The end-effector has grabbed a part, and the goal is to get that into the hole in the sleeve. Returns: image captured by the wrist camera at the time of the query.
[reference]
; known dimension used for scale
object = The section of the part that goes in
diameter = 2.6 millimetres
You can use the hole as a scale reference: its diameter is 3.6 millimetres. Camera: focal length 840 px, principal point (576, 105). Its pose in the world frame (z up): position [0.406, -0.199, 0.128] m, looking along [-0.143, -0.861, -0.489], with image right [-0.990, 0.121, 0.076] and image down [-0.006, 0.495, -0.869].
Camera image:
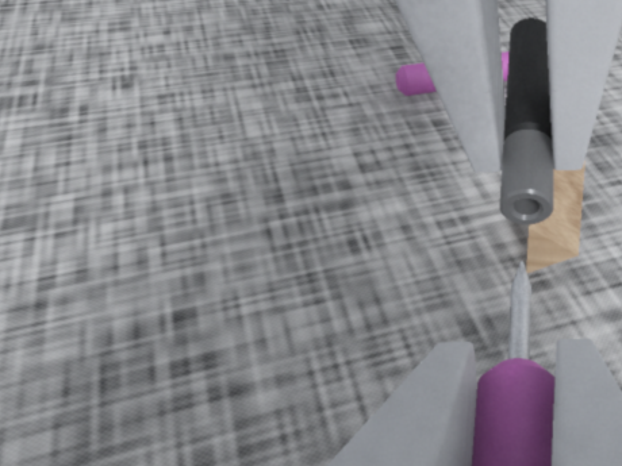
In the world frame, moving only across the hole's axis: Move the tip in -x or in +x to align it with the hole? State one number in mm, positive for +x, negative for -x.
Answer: -0.4
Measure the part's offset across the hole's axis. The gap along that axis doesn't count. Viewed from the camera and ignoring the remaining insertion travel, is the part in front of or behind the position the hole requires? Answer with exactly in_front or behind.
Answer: behind
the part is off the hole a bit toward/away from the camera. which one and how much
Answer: away, 1.2 mm
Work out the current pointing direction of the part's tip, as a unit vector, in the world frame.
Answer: [-0.08, -0.97, 0.23]
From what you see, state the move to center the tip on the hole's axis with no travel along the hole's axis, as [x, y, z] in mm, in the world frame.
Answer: [-0.4, 0.3, 1.2]
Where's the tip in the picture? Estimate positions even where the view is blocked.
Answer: (521, 262)
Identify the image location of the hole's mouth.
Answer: (526, 209)
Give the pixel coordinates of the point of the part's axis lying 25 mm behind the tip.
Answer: (515, 446)
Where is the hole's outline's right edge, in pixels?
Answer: (539, 209)
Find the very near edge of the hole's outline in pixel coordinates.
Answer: (526, 200)
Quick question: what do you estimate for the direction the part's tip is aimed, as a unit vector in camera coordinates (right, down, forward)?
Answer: [-0.02, -0.68, 0.74]
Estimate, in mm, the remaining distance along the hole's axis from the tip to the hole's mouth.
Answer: 8.1 mm
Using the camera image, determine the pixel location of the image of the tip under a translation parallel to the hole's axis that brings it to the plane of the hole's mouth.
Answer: (523, 214)
